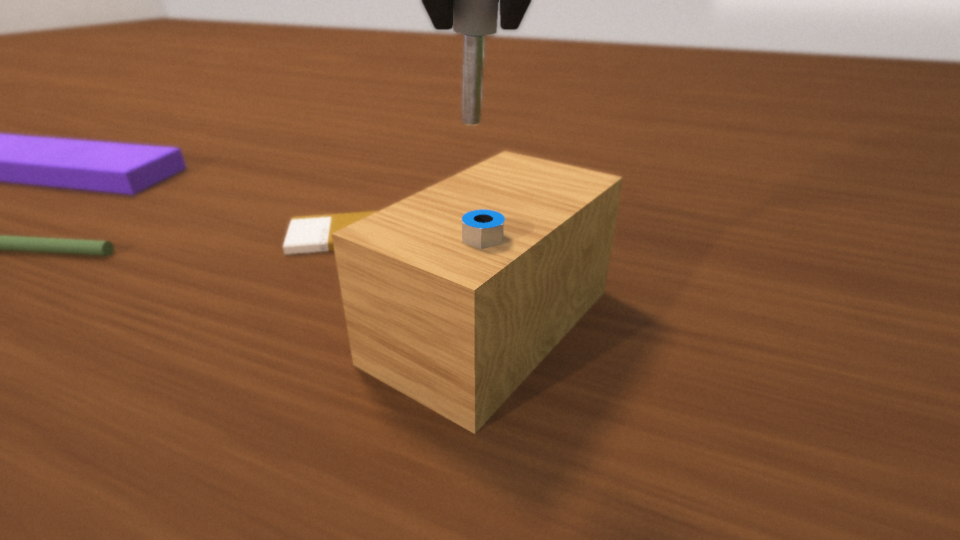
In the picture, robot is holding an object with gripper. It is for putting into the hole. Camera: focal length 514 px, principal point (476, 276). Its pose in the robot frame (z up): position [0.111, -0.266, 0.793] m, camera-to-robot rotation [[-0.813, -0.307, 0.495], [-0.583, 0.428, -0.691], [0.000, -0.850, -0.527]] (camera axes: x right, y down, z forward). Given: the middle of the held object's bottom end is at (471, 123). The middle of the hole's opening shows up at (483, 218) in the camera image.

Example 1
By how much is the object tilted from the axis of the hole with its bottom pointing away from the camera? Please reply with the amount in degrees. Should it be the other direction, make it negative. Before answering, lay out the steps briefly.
If it were straight, the object would be seen about 75° from end-on
It's seen about 71° from end-on
Its tail end leans 75 - 71 = 4° closer to the camera, so its bottom points farther from the camera
So: 4
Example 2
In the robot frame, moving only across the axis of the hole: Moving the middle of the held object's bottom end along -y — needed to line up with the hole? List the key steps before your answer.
Move right ≈ 2.7 mm, along [-0.81, -0.58, 0.00]
Move farther from the camera ≈ -1.0 mm, along [0.58, -0.81, 0.00]
y: 2.7 × -0.58 + -1.0 × -0.81 = -0.8 mm
So: Yes
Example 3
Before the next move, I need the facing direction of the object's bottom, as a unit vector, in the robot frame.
[0.07, -0.02, -1.00]
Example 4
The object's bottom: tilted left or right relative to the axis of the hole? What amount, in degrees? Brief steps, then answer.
Bottom at (471, 123)
20 mm back along its center line: (475, 19)
If it were straight, that would be at (470, 18)
The difference has a component of 4.5 px right
At about 5.26 px/mm, that's 4.5 / 5.26 = 0.9 mm
Its tail end leans asin(0.9 / 20) = 3° that way, so its bottom points left
So: Left, 3°
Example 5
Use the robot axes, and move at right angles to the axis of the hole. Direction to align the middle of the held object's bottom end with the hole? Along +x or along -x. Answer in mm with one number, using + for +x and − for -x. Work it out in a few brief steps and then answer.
Move right ≈ 2.7 mm, along [-0.81, -0.58, 0.00]
Move farther from the camera ≈ -1.0 mm, along [0.58, -0.81, 0.00]
x: 2.7 × -0.81 + -1.0 × 0.58 = -2.8 mm
So: -2.8
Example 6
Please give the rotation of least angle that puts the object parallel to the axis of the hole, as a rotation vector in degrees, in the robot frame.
[1, 4, 0]
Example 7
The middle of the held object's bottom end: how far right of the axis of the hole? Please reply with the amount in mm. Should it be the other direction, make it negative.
-2.7
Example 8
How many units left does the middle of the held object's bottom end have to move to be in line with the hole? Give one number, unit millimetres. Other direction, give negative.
-2.7
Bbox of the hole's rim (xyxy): [473, 214, 493, 222]
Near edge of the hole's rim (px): (483, 222)
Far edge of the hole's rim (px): (483, 214)
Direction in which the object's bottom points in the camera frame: [-0.04, 0.82, 0.58]
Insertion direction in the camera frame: [0.00, 0.85, 0.53]
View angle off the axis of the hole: 65°
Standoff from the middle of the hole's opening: 21.6 mm
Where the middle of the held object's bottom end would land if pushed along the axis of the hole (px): (471, 216)
